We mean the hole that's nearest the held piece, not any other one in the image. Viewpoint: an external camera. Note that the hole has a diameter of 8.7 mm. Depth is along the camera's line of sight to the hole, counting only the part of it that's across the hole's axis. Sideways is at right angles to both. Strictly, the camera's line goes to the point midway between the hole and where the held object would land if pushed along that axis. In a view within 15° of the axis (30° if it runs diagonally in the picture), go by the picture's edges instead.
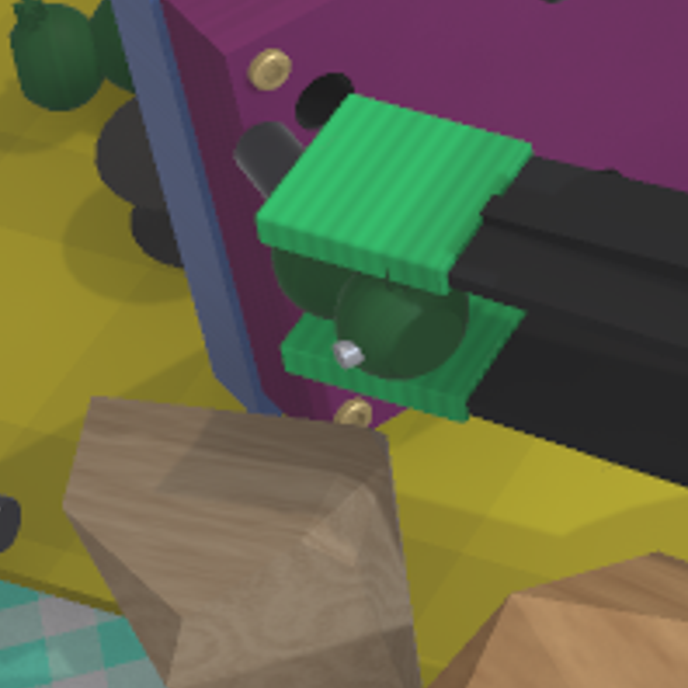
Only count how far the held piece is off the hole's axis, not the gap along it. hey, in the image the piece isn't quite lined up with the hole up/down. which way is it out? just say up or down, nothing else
down

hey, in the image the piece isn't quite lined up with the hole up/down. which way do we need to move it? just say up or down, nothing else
up

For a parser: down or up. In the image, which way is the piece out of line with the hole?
down

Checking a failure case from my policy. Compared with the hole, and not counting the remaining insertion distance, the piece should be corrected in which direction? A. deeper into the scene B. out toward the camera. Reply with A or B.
A

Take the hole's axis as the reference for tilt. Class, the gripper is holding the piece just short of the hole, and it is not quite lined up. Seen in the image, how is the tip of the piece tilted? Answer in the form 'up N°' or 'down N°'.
up 5°

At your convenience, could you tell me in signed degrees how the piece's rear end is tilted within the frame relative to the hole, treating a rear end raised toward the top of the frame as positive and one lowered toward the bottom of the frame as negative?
-5°

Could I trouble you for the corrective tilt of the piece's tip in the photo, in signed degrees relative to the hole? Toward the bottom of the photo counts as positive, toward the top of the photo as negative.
+5°
